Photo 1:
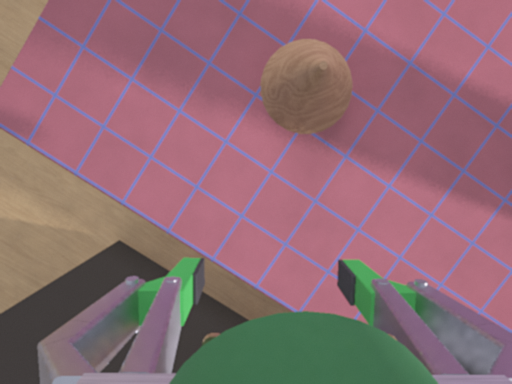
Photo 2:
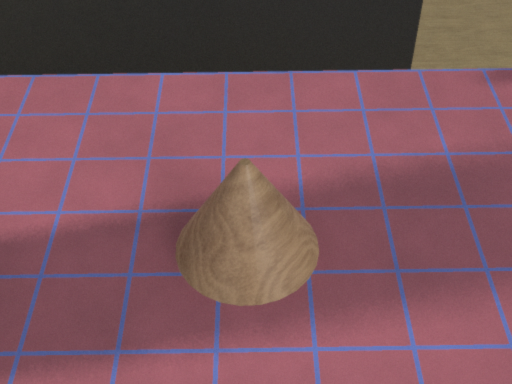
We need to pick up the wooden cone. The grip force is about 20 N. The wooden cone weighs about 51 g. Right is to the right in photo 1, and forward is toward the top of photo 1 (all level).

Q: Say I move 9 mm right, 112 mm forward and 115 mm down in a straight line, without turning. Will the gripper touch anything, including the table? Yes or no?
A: Yes
